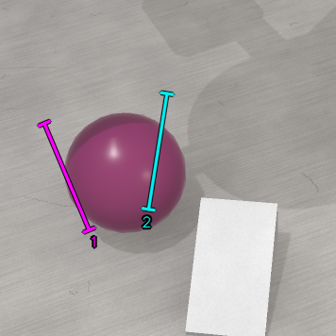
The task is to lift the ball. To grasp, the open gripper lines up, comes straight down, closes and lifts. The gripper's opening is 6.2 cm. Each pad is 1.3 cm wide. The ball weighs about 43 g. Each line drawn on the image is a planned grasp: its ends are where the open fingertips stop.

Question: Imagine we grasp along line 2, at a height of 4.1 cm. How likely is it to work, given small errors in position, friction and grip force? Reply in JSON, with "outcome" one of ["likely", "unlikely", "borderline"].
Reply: {"outcome": "unlikely"}
